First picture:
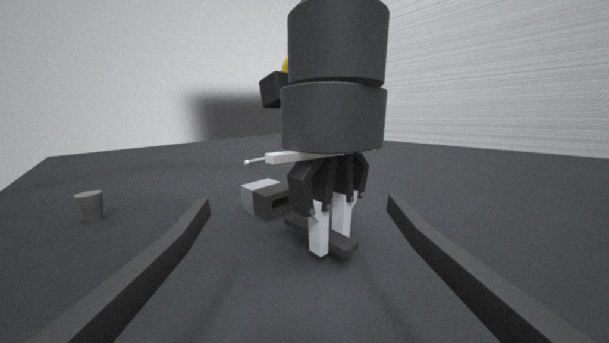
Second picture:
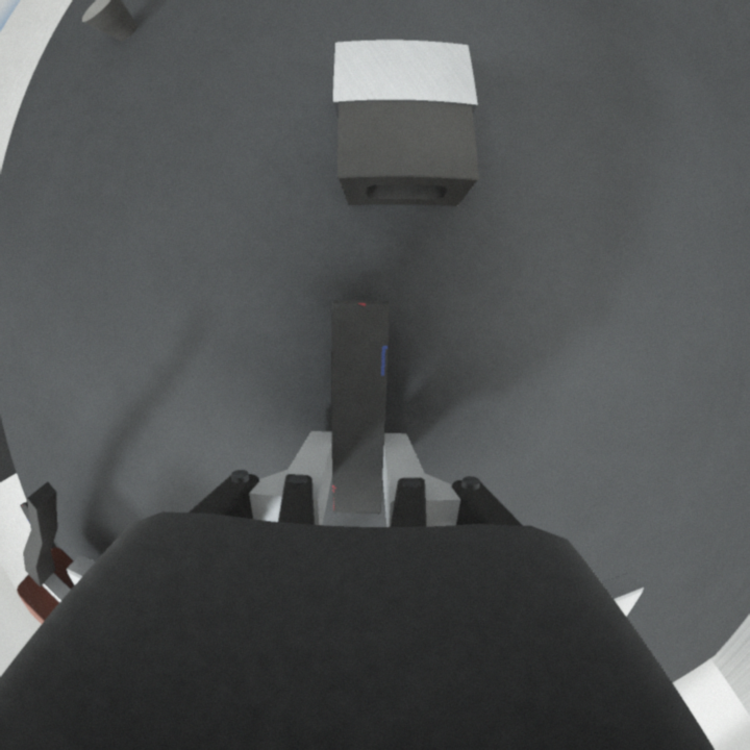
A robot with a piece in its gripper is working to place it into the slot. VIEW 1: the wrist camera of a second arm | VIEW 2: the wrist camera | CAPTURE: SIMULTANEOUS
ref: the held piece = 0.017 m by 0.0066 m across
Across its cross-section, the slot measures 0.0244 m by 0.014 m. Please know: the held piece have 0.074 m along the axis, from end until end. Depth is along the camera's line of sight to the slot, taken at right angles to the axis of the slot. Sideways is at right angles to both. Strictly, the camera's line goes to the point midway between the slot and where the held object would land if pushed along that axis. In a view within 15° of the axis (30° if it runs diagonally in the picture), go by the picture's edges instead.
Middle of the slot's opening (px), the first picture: [280, 203]
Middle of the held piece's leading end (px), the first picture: [290, 218]
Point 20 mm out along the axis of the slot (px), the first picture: [292, 208]
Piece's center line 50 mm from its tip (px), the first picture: [328, 238]
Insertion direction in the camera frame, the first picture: [-0.69, -0.16, 0.71]
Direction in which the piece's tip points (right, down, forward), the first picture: [-0.66, -0.17, 0.73]
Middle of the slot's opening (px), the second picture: [406, 192]
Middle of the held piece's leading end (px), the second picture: [361, 300]
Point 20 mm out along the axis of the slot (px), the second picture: [407, 254]
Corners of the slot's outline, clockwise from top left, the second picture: [364, 185], [449, 186], [441, 199], [367, 199]
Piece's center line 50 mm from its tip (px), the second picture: [357, 452]
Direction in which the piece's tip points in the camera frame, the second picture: [0.03, -0.98, -0.21]
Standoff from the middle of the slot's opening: 3.41 cm
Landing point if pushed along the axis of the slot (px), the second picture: [359, 193]
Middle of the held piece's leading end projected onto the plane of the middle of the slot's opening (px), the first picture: [270, 208]

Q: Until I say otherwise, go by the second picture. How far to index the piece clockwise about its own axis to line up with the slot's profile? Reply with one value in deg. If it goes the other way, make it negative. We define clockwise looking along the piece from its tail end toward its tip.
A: -2.7

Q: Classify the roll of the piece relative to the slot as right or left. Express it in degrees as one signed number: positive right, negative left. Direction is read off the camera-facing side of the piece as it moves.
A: 2.7

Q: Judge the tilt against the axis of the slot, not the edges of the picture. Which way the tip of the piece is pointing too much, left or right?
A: It points too much to the right.

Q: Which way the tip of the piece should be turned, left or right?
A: It should be turned to the left.

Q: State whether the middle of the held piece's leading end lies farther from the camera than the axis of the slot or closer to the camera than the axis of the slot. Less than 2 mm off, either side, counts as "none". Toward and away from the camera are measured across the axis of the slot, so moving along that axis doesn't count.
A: none
